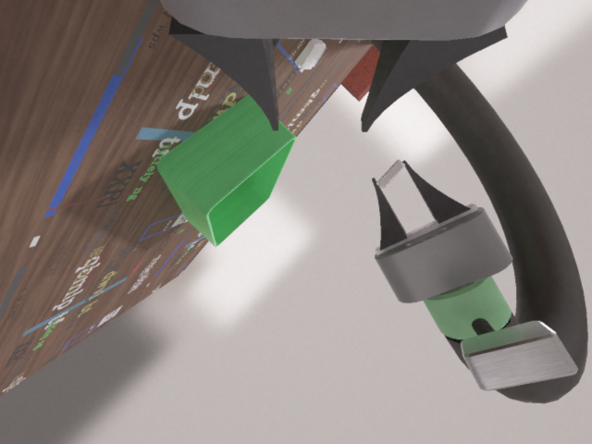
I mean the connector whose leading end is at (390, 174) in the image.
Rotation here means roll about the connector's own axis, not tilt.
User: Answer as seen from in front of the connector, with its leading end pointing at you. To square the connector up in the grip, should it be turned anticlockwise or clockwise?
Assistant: clockwise

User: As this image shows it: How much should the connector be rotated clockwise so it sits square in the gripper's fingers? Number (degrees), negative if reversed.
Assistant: +19.4
